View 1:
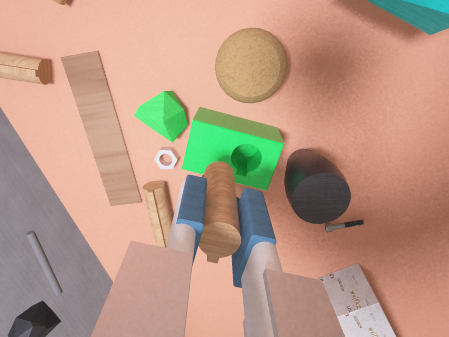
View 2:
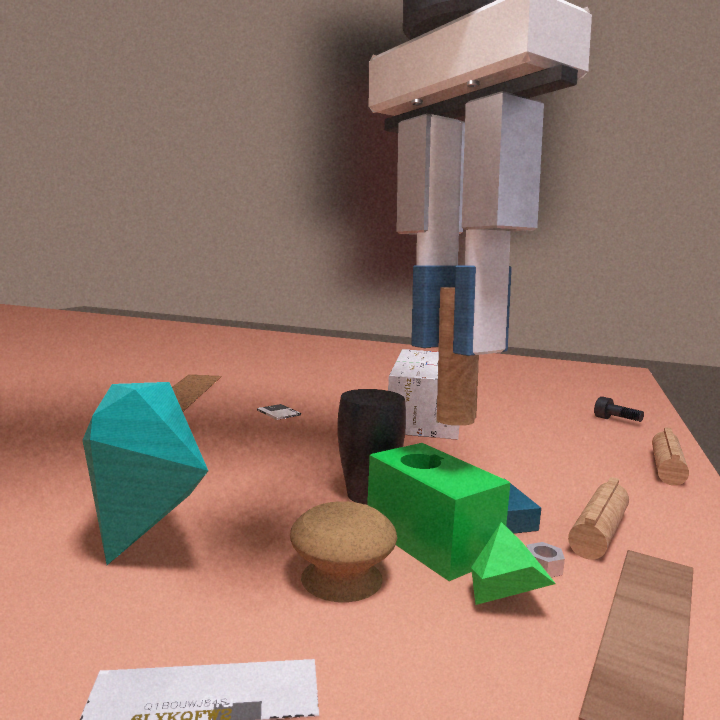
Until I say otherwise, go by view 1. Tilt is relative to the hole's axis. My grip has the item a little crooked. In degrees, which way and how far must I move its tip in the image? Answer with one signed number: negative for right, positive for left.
-3°

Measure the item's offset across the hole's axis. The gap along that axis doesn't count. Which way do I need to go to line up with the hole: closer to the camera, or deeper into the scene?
Closer to the camera.

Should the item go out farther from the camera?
No

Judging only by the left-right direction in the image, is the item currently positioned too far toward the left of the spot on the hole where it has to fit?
Yes
